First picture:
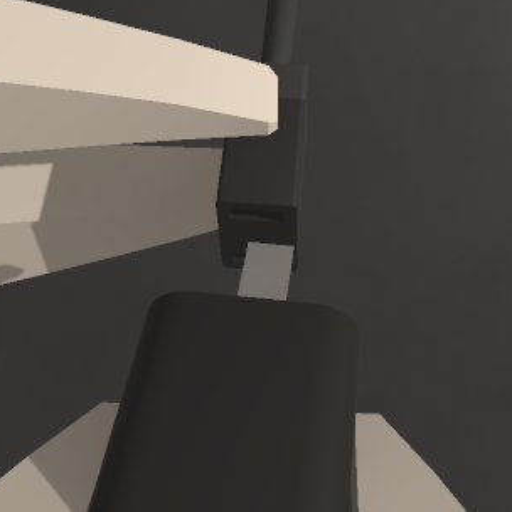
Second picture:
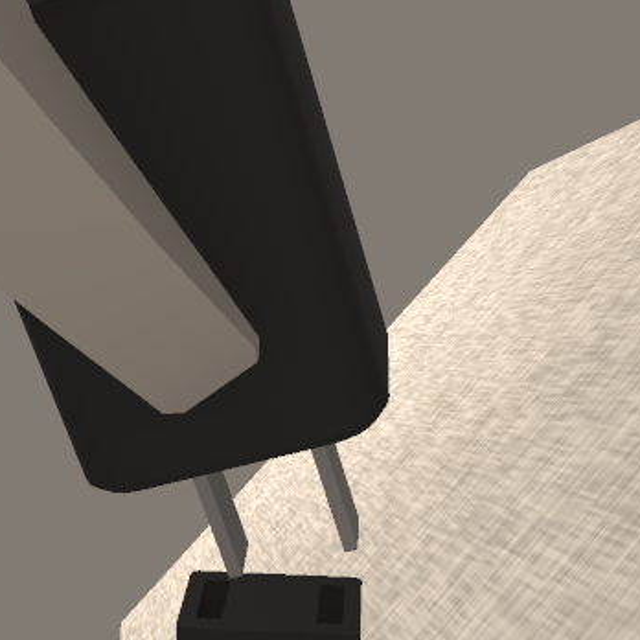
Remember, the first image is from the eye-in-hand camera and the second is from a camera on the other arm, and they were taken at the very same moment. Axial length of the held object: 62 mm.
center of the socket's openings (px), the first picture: (257,238)
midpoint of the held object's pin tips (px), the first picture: (270,278)
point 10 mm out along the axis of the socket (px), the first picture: (251,301)
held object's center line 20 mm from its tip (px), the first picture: (250,390)
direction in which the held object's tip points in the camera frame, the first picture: [0.11, -0.55, 0.83]
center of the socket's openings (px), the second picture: (272,601)
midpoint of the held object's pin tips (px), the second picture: (296,549)
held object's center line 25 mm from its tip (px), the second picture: (225,344)
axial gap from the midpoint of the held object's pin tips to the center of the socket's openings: 5 mm
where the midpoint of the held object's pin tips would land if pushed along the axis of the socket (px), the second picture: (295,591)
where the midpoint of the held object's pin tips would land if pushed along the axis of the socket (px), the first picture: (273,247)

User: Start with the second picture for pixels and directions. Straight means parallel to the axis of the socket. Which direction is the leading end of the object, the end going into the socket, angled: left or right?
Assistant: right

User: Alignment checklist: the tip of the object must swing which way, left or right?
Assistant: left

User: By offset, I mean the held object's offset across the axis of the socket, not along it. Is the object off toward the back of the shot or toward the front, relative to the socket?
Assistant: Toward the back

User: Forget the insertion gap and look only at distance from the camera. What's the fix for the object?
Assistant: Move it toward the camera.

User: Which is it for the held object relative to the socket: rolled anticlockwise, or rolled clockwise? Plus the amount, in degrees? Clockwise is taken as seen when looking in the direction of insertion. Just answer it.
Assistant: 0 degrees

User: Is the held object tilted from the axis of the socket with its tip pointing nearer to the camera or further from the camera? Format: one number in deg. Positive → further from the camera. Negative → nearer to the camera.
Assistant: 1

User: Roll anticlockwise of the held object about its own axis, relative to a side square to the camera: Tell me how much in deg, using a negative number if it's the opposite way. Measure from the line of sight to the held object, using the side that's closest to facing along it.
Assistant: -14
